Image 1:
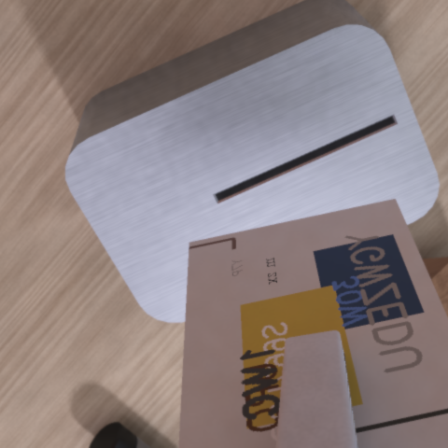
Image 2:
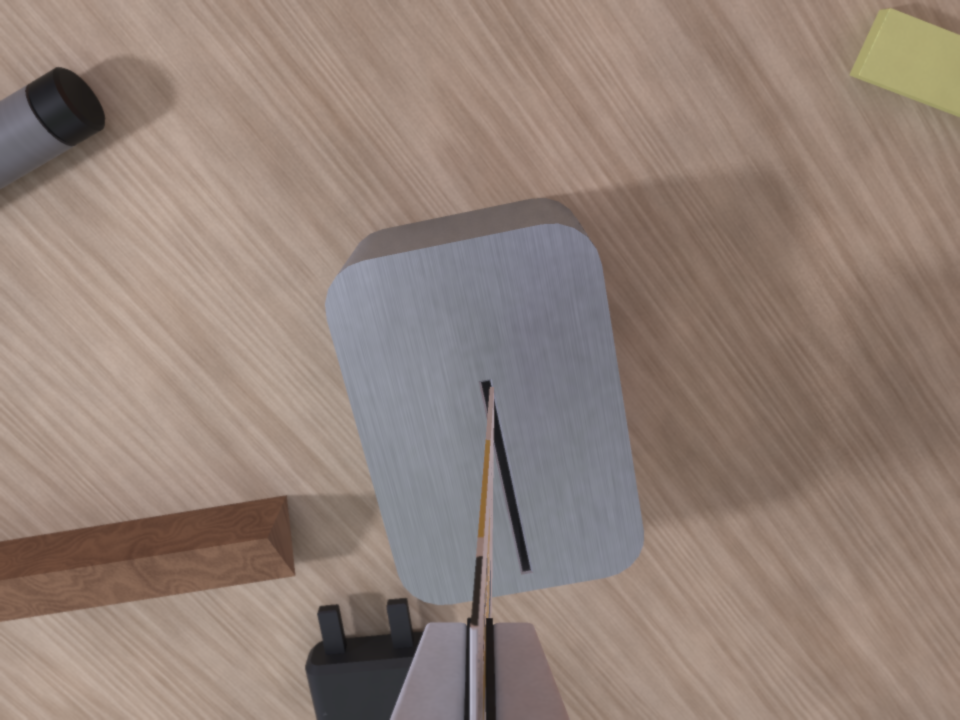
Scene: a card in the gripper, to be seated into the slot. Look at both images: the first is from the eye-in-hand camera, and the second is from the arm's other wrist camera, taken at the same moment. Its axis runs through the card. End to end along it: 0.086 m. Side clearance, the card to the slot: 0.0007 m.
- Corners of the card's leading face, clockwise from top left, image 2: (489, 392), (494, 392), (492, 601), (488, 601)
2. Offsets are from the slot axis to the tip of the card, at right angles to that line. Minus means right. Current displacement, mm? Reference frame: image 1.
8.6 mm
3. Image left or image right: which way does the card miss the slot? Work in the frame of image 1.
Image left
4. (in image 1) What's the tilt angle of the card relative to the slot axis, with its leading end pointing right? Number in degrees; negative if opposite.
3
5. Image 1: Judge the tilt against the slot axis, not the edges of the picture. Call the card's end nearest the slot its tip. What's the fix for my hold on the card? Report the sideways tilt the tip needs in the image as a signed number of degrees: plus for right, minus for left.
-3°
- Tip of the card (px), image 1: (292, 221)
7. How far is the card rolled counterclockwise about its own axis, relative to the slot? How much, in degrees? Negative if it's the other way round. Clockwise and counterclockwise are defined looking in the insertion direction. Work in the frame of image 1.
-12
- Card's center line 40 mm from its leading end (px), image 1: (311, 322)
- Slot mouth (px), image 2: (507, 481)
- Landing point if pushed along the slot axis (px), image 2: (489, 452)
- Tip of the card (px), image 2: (491, 501)
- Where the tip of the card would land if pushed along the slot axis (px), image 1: (280, 179)
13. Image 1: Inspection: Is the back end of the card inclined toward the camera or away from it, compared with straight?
The back end is inclined 2° away from the camera.
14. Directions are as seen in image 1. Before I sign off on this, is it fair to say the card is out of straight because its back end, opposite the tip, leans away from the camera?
Yes
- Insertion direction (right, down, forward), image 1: [-0.14, -0.35, 0.93]
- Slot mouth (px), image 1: (305, 159)
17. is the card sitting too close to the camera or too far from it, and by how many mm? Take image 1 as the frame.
too far from the camera, 3.6 mm
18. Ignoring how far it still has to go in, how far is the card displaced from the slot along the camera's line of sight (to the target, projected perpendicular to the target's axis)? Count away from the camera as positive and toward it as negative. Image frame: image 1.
+3.6 mm
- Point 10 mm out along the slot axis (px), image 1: (311, 174)
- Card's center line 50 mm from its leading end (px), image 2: (483, 638)
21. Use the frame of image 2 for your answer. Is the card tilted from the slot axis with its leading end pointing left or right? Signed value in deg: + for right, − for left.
2
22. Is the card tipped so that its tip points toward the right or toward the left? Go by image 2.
Its tip points toward the right.
